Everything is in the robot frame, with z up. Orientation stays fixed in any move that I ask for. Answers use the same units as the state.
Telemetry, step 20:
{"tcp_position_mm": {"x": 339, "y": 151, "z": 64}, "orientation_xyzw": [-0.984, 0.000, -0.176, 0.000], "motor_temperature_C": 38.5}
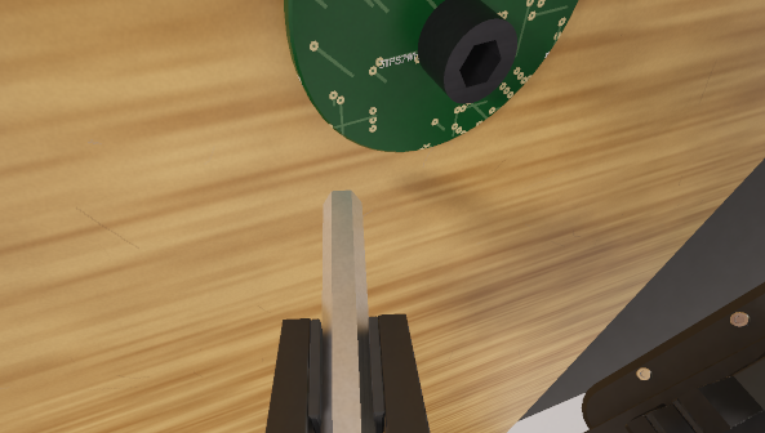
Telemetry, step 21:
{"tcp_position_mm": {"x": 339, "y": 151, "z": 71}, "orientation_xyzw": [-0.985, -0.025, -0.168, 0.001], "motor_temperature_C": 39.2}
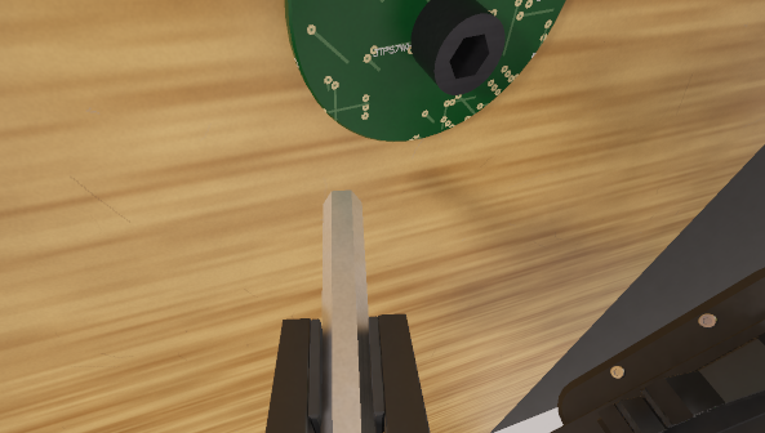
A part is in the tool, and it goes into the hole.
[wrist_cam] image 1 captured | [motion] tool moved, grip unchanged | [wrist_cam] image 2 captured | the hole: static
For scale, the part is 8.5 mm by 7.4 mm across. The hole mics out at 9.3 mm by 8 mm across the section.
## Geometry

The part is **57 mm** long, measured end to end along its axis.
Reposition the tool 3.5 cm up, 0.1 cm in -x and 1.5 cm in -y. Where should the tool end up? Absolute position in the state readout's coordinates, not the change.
{"x": 338, "y": 136, "z": 106}

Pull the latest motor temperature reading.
39.2 C
